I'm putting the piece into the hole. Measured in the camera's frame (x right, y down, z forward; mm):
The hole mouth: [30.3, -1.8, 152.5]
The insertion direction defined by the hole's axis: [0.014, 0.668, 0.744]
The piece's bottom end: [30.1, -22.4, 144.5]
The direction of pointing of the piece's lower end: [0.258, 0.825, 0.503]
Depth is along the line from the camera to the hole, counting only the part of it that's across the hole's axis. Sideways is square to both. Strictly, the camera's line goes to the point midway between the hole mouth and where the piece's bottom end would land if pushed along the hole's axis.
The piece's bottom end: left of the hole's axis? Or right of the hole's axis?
Left
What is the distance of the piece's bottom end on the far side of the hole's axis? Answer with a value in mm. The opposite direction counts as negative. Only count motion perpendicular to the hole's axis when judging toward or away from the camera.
10
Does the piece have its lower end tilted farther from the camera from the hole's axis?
No
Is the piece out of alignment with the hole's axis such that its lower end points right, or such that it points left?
Right
